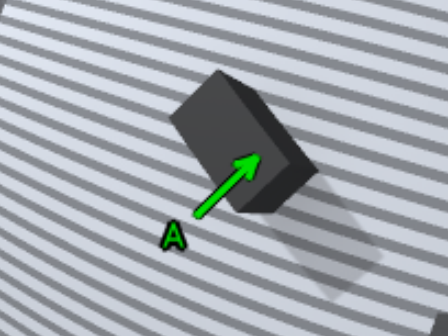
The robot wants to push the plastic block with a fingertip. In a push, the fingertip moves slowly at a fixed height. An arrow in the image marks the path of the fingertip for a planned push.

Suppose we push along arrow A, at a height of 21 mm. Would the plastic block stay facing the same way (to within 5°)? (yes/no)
no
